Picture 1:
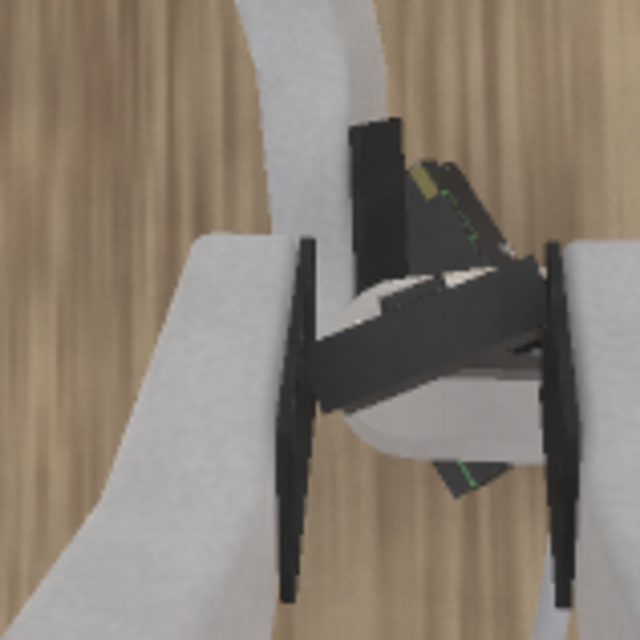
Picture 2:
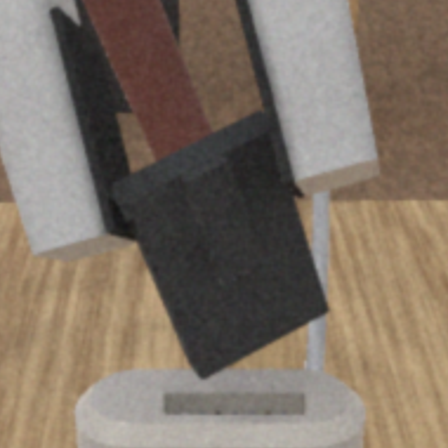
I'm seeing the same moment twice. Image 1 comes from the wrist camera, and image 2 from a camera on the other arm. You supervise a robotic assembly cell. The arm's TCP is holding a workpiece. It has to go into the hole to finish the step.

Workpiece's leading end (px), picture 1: (428, 354)
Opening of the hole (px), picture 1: (489, 352)
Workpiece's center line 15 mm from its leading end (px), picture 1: (428, 342)
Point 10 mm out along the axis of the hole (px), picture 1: (457, 361)
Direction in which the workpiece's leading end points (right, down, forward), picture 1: [0.03, 0.26, 0.97]
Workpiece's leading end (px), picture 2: (259, 338)
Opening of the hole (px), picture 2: (234, 403)
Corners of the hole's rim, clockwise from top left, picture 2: (163, 392), (305, 392), (308, 414), (161, 414)
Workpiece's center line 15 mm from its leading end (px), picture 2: (220, 233)
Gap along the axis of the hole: 9.3 mm
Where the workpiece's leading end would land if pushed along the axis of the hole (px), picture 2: (257, 405)
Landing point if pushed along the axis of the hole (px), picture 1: (459, 346)
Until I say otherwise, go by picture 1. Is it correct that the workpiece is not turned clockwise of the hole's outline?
Yes
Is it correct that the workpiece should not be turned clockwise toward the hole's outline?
No
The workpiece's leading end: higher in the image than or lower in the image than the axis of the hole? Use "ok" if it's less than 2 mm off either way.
ok
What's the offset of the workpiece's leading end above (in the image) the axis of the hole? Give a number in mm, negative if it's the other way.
1.2
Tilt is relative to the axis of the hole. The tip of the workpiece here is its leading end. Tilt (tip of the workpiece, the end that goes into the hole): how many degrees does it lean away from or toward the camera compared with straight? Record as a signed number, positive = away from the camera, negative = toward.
19°
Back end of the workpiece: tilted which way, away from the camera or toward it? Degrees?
Toward the camera, 19°
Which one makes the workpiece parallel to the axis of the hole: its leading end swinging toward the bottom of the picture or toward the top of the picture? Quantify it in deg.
3° up
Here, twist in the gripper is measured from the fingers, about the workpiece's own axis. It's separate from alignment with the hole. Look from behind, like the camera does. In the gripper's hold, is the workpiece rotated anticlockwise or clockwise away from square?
It's rotated anticlockwise by 23 degrees.
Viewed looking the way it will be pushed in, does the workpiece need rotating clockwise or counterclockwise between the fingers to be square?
clockwise
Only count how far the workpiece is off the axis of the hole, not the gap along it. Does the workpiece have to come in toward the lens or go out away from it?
in
